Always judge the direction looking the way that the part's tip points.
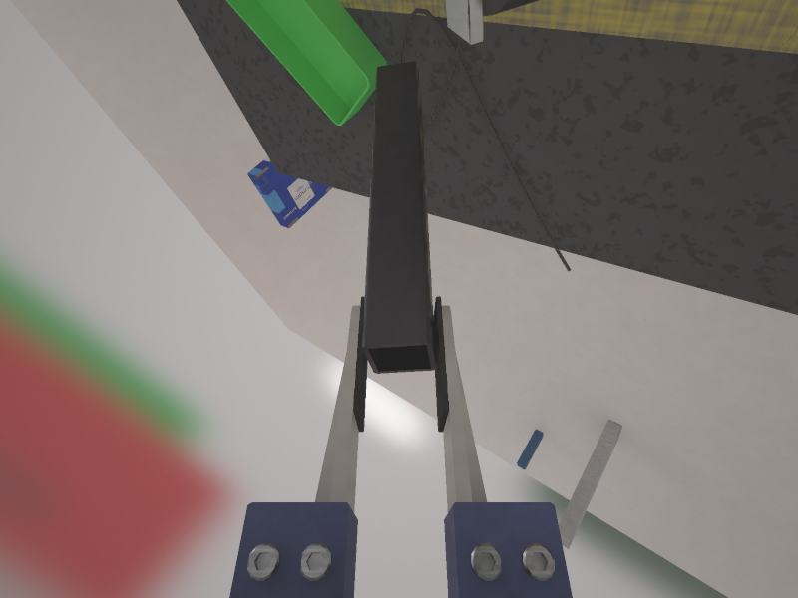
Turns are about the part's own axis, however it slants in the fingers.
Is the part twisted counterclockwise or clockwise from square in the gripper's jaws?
Counterclockwise
